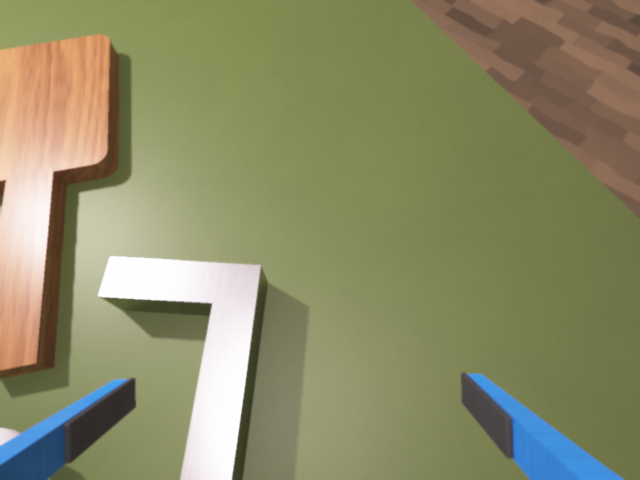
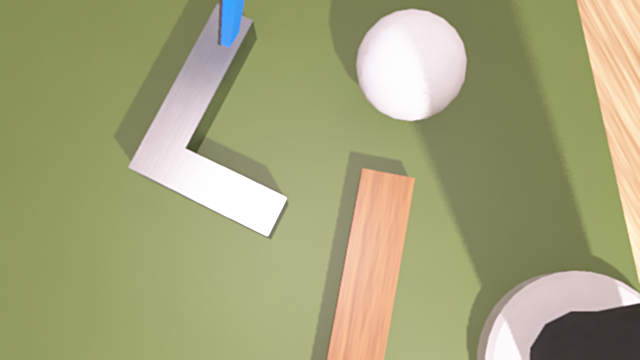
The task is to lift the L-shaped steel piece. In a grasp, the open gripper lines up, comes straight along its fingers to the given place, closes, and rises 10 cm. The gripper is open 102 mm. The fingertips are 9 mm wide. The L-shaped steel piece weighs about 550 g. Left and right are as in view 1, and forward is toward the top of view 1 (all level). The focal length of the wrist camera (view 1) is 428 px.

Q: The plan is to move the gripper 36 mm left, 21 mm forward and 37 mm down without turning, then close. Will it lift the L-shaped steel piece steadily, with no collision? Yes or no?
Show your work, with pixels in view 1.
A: Open fingertips: [97, 349] and [341, 345]
Their height above the table: 34 mm
Way in: clear.
Between the pads: nothing. They close 8 mm short of it.
Answer: No
